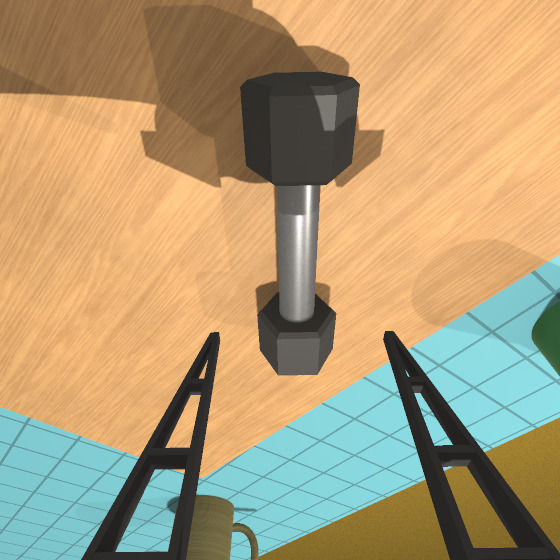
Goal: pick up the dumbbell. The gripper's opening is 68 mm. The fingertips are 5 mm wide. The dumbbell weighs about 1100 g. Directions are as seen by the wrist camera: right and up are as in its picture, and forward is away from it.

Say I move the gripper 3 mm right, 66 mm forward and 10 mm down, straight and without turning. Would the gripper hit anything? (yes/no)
no

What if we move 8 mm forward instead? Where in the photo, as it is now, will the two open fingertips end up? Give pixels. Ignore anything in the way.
(222, 333) and (378, 332)

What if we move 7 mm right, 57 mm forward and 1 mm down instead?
(249, 323) and (367, 322)

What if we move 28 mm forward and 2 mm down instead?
(229, 331) and (367, 330)

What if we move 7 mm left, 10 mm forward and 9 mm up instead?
(207, 312) and (362, 311)
